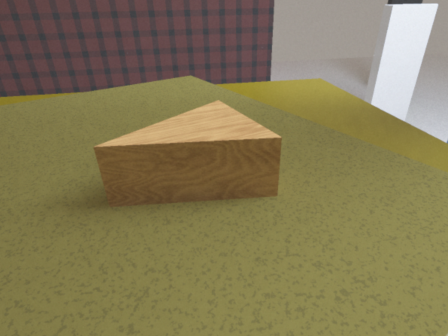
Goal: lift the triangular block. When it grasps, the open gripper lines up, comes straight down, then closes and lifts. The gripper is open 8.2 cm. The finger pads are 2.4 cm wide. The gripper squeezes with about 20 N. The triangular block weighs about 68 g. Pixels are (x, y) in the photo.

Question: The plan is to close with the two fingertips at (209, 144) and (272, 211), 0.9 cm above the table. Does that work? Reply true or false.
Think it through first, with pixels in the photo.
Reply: Way in: a finger hits the triangular block at (194, 110).
Answer: false
